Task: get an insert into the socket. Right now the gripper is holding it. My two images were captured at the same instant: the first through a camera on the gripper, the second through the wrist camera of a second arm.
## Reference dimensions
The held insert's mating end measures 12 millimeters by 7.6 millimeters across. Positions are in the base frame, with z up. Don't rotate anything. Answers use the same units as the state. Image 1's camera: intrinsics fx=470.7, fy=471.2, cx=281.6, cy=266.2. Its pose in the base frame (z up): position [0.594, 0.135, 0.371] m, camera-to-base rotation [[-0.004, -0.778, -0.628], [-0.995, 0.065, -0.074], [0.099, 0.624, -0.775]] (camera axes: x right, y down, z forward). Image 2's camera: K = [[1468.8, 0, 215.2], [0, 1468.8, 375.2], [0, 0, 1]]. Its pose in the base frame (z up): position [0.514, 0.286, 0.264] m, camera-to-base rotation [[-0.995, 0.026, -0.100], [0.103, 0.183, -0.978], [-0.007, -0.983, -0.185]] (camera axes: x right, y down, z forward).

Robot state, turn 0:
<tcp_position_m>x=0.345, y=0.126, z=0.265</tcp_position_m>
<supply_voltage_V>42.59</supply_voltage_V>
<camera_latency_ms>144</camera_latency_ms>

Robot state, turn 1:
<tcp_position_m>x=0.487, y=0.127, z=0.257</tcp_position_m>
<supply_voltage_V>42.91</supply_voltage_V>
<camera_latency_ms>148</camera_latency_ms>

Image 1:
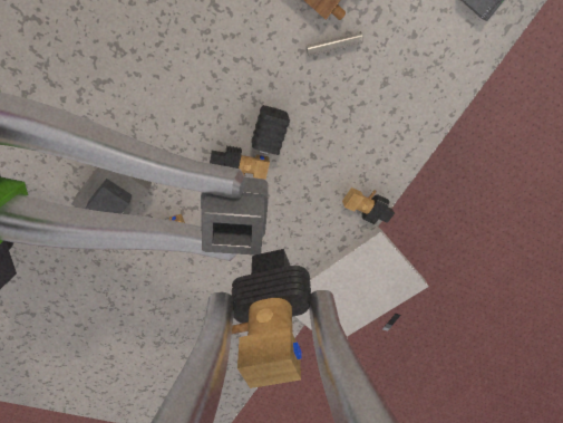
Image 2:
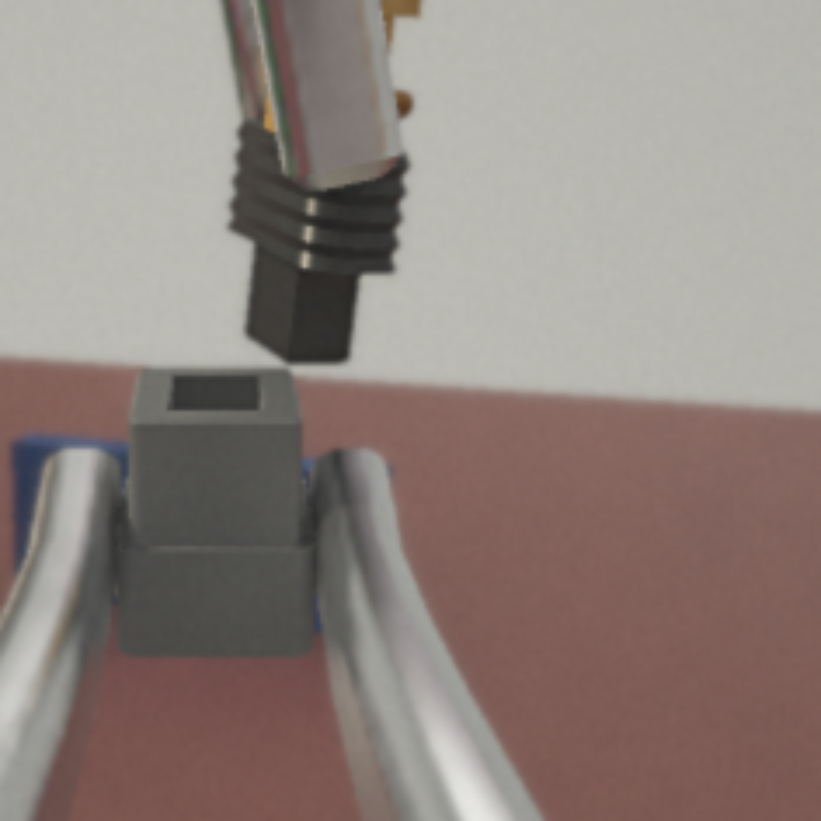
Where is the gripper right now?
x=0.487, y=0.127, z=0.257
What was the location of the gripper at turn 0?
x=0.345, y=0.126, z=0.265
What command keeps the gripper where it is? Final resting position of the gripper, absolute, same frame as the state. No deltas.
x=0.487, y=0.127, z=0.257
